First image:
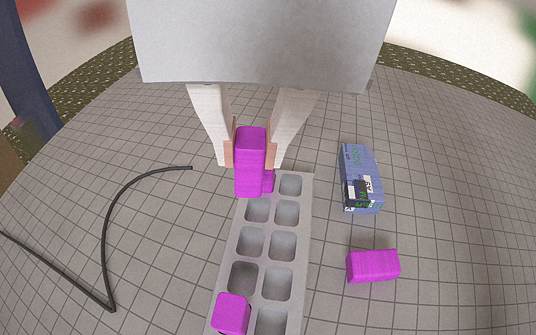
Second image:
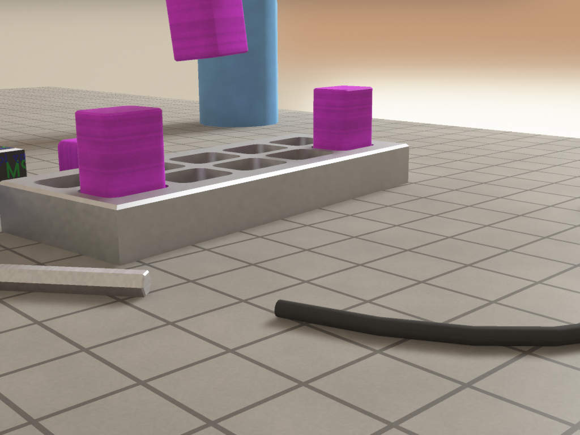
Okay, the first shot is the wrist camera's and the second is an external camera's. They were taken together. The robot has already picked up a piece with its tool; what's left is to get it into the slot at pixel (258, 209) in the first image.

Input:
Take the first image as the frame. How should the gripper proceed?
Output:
Swing the piece's back end 5.6 degrees to the left and 2.6 degrees nearer to the camera, pivoting on its tip. Twist it 10.2 degrees clockwise, as seen from its back end. Move the piece 5.8 mm to the right and 7.1 mm further from the camera. Then push it straight in.
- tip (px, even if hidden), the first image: (248, 185)
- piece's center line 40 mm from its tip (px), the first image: (250, 139)
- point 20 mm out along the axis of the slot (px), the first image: (257, 195)
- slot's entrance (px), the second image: (192, 175)
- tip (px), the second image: (212, 56)
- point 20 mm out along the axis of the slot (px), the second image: (190, 120)
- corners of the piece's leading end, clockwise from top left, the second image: (173, 61), (211, 56), (249, 52), (213, 57)
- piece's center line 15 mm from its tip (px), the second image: (206, 13)
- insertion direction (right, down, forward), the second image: [0.01, 0.97, 0.23]
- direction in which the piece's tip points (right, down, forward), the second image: [0.11, 0.97, 0.23]
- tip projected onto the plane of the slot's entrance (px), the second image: (215, 173)
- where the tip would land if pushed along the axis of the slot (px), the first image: (252, 216)
